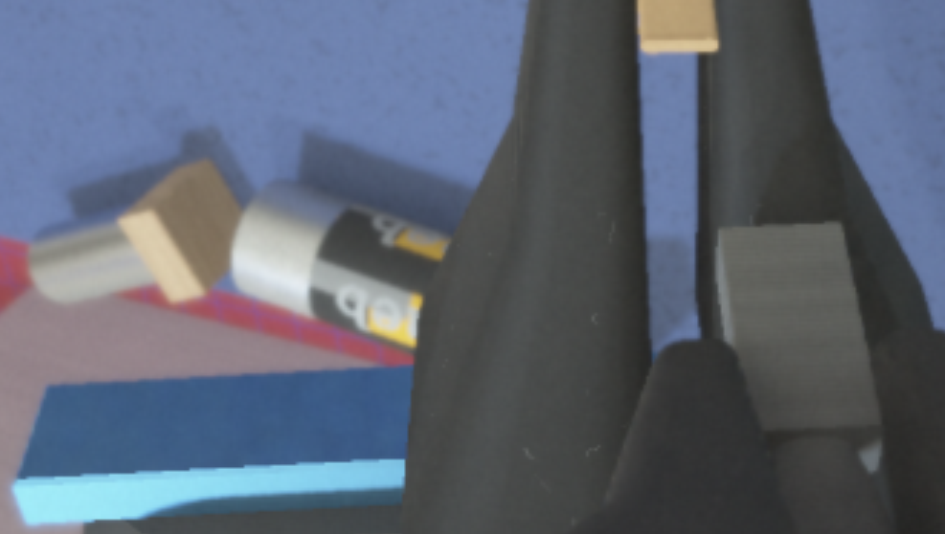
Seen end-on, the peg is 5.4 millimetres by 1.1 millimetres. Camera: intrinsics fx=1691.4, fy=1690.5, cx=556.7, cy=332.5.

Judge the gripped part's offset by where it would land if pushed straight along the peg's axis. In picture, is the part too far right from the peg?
Yes

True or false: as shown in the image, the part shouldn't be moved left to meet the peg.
False

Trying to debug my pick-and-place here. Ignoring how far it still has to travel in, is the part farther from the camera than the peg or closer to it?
Farther

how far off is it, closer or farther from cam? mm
farther, 21 mm

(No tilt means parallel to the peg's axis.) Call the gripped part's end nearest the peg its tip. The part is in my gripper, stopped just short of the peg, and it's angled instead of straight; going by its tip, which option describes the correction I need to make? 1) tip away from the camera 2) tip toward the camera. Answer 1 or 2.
2

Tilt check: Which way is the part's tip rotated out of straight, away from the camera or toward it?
The tip is rotated 2° away from the camera.

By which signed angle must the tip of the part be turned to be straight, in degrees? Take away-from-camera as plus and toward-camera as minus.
-2°
